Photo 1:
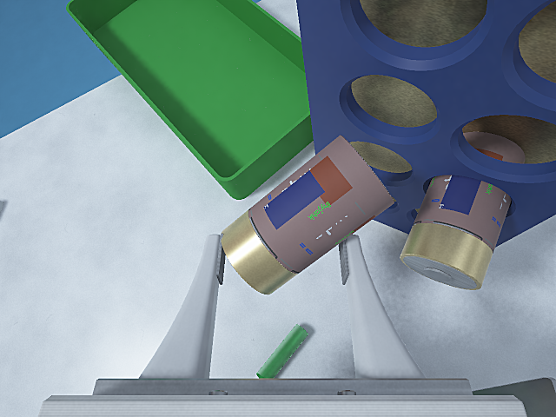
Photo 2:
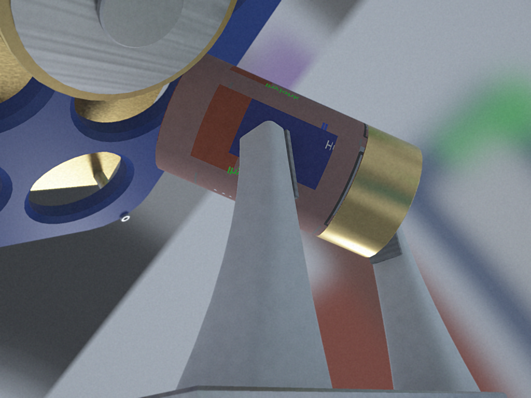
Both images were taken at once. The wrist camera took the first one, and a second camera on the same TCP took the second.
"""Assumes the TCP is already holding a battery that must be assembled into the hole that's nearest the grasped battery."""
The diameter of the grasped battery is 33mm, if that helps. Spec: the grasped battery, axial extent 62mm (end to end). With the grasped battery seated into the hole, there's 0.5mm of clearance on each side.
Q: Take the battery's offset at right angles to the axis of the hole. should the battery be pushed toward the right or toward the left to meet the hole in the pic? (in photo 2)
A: toward the left
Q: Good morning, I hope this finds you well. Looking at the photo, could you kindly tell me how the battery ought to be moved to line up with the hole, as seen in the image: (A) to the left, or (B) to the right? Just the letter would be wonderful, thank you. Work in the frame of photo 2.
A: A
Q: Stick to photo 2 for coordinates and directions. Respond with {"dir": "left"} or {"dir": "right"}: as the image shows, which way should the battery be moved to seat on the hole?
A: {"dir": "left"}
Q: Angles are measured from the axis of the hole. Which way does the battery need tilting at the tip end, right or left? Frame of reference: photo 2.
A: Right
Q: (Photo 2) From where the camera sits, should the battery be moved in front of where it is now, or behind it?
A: behind
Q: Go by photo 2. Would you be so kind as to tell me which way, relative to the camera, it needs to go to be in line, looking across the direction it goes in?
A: Away from the camera
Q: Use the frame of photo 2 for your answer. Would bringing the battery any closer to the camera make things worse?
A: Yes
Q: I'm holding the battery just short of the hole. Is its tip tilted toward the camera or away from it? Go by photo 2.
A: Toward the camera.
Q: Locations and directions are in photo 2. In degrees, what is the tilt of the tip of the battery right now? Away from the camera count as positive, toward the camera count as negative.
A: -17°
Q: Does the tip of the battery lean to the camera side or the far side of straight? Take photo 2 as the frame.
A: It leans to the camera side, by 17°.
